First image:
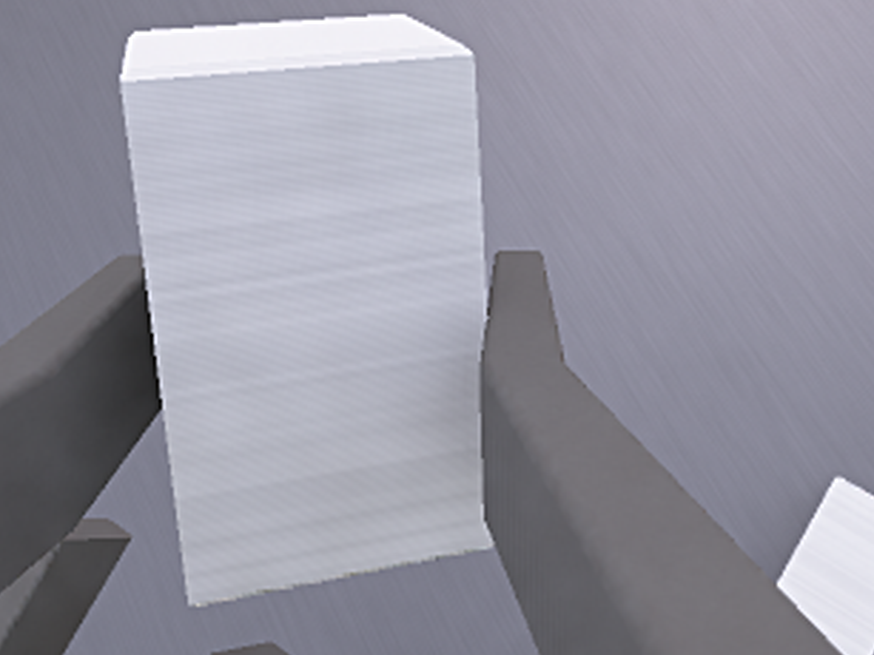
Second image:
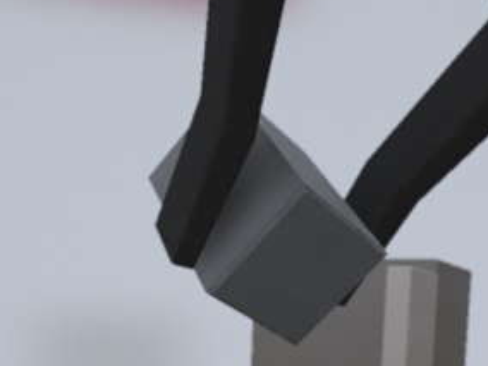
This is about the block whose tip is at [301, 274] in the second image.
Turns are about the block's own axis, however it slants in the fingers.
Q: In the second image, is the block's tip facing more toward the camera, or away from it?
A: Toward

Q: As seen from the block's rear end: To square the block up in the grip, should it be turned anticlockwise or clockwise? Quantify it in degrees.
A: Clockwise, 17°
